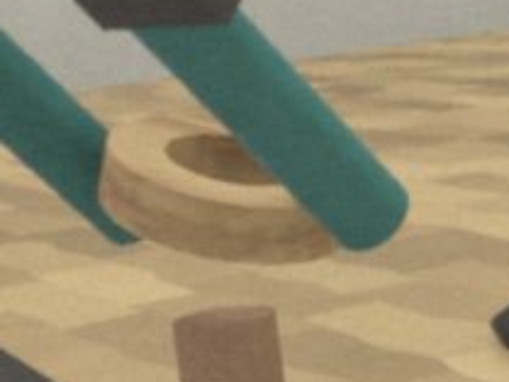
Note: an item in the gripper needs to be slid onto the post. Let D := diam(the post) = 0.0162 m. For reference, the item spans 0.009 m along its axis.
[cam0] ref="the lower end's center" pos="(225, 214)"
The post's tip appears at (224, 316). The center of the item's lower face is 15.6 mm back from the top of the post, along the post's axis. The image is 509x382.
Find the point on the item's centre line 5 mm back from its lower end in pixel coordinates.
(230, 185)

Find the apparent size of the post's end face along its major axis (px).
104 px

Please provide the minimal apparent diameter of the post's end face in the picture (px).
19 px

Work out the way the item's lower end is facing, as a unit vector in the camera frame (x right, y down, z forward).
[-0.24, 0.92, 0.31]

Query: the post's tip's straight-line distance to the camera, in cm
34.5 cm

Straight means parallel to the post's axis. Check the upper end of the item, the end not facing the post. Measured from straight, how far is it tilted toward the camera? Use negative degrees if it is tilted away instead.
14°

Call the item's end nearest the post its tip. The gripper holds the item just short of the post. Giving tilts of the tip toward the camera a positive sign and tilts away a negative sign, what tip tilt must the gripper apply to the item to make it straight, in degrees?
+14°

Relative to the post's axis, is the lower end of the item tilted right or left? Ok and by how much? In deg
left, 16°

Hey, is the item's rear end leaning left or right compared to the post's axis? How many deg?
right, 16°

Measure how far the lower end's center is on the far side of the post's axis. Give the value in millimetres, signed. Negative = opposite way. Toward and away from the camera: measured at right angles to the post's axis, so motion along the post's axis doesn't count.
4.1

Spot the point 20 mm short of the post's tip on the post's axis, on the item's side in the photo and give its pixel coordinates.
(208, 192)

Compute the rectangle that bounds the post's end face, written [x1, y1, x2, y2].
[172, 305, 275, 328]
